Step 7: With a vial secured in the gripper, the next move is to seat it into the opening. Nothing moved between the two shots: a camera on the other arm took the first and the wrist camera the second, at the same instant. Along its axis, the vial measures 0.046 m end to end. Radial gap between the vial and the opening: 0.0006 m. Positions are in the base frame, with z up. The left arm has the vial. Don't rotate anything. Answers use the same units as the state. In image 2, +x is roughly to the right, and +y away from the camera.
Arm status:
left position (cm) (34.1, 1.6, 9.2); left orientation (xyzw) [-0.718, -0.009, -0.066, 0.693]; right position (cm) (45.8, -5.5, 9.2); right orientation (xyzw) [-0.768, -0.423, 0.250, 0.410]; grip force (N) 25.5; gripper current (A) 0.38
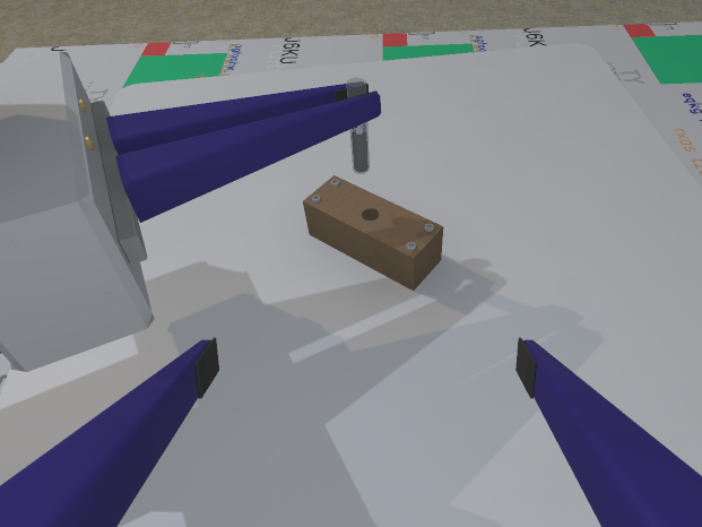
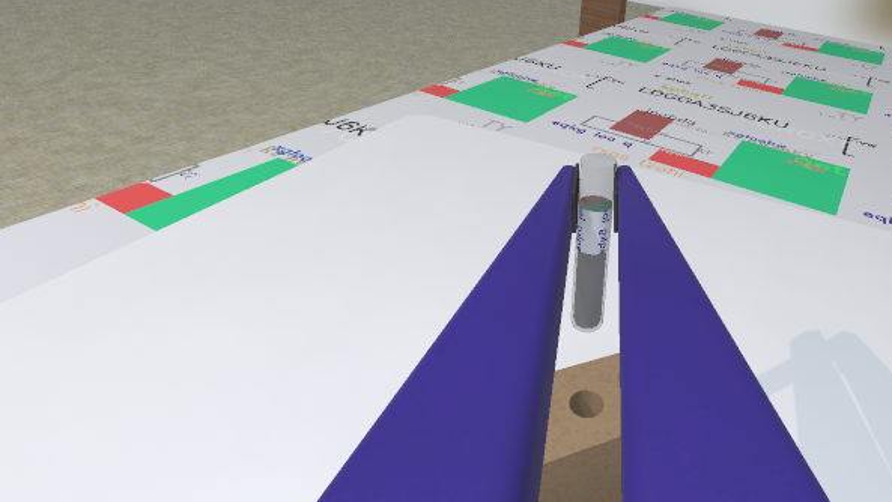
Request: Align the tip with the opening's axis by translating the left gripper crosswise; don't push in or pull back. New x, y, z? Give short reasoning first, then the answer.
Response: Now at (34.1, 1.6, 9.2)
Move by (0.3, 0.2, 0.0)
x: 34.1 + 0.3 = 34.4
y: 1.6 + 0.2 = 1.8
z: 9.2 + 0.0 = 9.2
So: (34.4, 1.8, 9.2)
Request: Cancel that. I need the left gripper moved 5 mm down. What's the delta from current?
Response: (0.0, 0.0, -0.5)
